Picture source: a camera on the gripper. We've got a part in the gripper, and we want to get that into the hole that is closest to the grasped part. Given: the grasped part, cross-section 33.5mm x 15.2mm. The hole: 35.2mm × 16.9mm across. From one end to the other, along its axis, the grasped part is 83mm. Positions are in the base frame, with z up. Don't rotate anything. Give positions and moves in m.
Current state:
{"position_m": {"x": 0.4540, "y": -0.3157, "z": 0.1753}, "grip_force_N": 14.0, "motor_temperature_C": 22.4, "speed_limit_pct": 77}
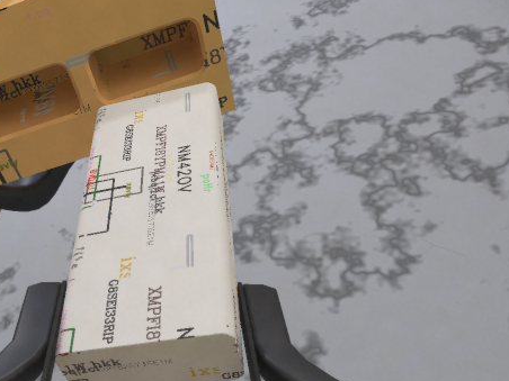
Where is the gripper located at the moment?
{"x": 0.4540, "y": -0.3157, "z": 0.1753}
